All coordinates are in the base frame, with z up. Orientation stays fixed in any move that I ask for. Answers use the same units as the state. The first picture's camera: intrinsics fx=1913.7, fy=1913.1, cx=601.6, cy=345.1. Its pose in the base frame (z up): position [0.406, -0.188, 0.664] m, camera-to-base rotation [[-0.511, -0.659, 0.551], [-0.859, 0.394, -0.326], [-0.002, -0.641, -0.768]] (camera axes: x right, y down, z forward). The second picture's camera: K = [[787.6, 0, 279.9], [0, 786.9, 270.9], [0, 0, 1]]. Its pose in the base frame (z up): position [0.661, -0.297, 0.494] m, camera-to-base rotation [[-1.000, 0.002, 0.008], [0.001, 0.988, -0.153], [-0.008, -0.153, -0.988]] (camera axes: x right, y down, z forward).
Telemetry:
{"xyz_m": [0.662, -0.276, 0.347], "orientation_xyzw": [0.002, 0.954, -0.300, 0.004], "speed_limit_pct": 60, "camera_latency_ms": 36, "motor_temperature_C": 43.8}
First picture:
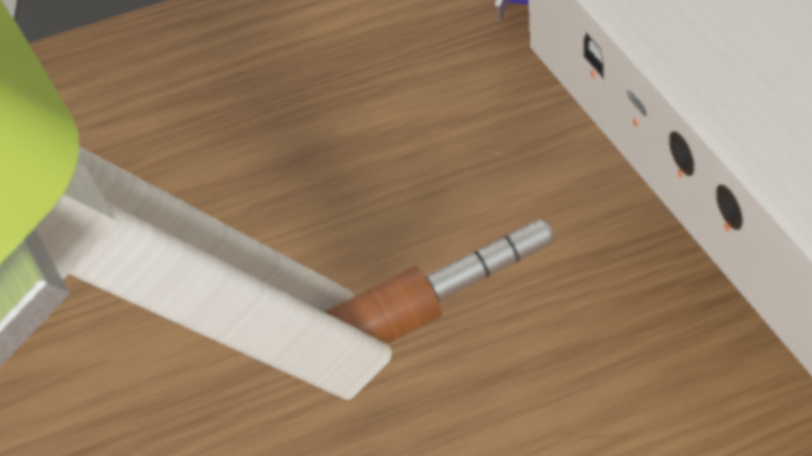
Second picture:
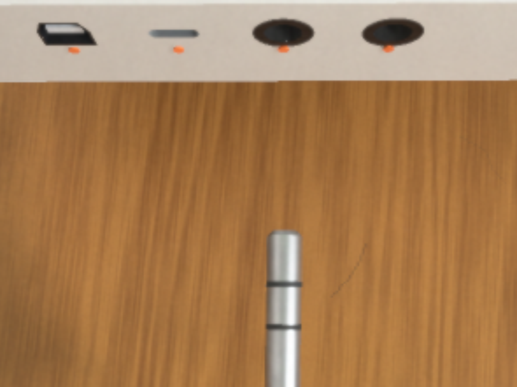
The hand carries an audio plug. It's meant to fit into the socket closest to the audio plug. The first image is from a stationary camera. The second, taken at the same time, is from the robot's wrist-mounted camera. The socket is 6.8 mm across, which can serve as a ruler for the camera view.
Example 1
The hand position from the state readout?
[0.662, -0.276, 0.347]
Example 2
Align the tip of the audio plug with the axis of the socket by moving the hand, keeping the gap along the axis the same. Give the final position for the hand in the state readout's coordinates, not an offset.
[0.662, -0.276, 0.353]
